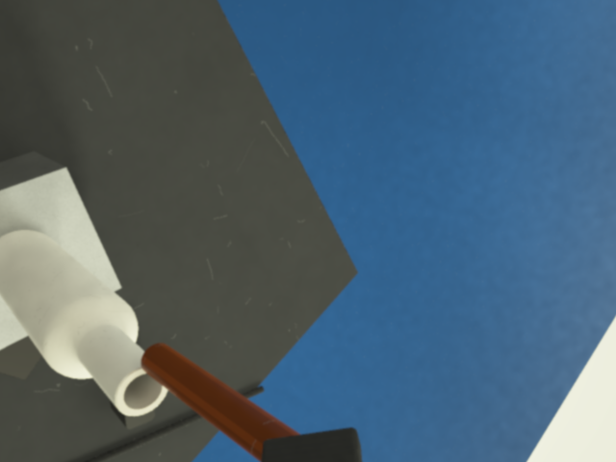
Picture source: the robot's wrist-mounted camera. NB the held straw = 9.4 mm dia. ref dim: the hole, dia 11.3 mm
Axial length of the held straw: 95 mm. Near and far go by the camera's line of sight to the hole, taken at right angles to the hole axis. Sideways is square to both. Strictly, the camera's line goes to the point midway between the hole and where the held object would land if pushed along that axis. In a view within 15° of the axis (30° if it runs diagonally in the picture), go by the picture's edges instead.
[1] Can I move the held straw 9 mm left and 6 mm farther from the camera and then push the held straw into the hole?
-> No. Tilt the held straw's rear end 4 deg left, pivoting on its tip. Then make that move, and slide it straight in.
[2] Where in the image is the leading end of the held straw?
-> (156,358)
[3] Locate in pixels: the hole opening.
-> (143,391)
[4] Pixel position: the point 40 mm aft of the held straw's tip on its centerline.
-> (241,419)
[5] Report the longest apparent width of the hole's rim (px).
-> 43 px
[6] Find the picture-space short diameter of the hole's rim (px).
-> 31 px
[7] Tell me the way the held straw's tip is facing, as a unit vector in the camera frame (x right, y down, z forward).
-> [-0.72, -0.24, 0.65]
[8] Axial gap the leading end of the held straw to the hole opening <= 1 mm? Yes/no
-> yes
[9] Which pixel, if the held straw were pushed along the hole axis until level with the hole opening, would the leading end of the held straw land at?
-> (155,357)
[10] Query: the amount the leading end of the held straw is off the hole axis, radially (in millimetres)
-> 10 mm
